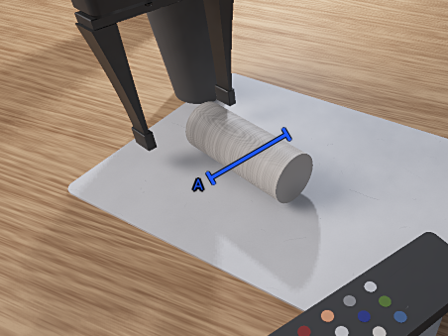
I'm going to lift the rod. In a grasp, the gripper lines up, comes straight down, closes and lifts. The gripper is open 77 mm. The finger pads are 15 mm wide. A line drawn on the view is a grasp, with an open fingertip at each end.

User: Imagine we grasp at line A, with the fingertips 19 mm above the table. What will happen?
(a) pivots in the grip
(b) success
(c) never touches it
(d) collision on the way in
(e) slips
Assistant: b
